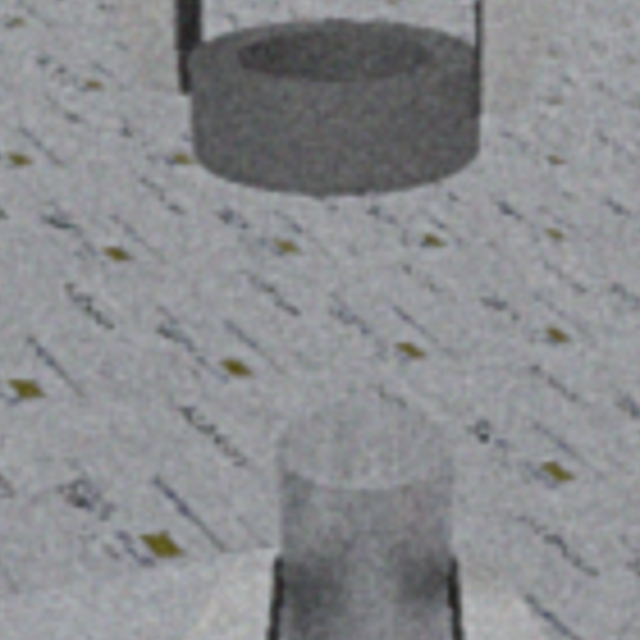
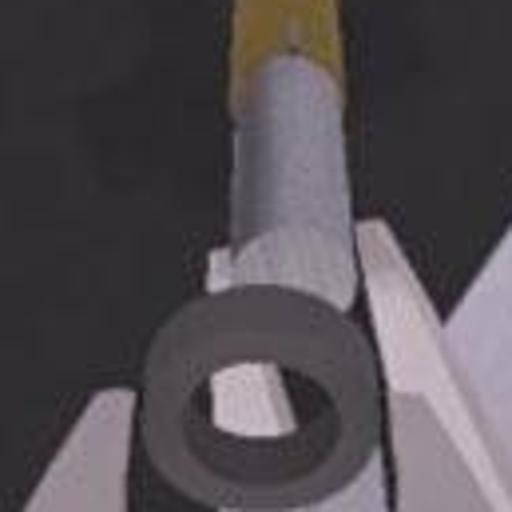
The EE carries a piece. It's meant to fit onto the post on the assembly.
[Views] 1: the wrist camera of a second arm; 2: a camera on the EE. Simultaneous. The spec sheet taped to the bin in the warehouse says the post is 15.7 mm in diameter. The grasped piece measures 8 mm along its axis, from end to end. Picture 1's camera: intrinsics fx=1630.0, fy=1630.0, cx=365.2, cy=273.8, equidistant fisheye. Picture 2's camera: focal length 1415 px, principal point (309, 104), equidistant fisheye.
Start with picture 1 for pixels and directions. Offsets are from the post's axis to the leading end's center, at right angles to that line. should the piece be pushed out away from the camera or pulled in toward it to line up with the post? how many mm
pulled in toward the camera, 6 mm
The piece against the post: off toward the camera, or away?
away
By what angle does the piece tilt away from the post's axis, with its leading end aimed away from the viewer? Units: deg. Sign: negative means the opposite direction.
0
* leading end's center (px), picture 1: (335, 148)
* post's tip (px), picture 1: (365, 443)
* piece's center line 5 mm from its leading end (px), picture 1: (335, 91)
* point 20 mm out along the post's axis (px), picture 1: (365, 229)
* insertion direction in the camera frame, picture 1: [0.00, 0.92, 0.39]
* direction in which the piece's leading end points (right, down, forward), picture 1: [0.00, 0.92, 0.39]
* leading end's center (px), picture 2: (261, 377)
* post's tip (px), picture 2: (292, 282)
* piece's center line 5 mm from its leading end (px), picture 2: (261, 407)
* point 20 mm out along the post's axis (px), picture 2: (295, 384)
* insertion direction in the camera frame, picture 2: [-0.03, -0.45, 0.89]
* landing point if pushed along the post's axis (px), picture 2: (262, 248)
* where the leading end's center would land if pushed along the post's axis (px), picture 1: (337, 413)
